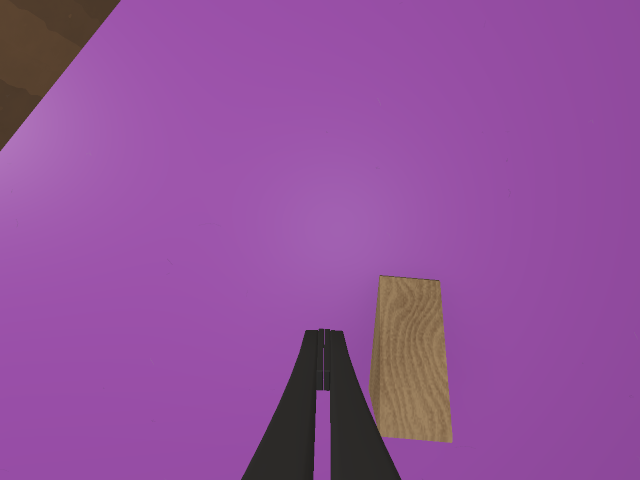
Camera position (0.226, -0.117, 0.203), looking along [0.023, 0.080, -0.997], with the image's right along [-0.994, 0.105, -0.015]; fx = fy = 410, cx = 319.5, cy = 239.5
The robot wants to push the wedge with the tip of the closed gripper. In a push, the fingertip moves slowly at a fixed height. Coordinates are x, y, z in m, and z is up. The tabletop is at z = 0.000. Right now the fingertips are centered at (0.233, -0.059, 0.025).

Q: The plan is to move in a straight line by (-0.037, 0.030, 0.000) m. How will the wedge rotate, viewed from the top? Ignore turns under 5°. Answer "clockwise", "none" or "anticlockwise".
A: anticlockwise

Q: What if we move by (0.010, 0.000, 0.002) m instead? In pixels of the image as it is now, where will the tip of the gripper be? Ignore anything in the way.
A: (302, 340)
